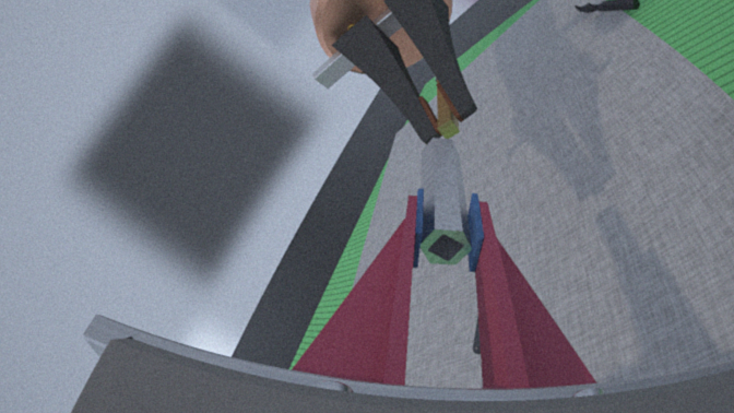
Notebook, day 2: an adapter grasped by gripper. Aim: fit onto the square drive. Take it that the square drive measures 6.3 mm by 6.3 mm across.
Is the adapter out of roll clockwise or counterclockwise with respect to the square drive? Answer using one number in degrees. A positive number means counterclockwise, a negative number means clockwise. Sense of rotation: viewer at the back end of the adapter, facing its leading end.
20
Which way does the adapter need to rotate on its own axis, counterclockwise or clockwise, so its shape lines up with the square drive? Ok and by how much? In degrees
Clockwise, 20°
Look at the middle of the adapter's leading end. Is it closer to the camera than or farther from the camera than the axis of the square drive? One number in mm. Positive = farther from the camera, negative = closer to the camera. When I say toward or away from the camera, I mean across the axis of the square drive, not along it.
1.7
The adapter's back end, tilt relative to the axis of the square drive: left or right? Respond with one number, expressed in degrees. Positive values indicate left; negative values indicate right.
-1
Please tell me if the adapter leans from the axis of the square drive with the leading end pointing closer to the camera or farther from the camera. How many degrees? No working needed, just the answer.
Farther, 1°
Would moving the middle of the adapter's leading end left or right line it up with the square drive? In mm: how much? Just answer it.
Right, 3.4 mm
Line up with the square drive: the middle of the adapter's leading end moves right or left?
Right
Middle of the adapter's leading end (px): [440, 152]
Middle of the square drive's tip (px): [448, 130]
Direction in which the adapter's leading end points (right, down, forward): [0.03, -0.50, 0.87]
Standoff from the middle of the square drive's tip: 14.4 mm
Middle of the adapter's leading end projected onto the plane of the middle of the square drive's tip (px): [440, 134]
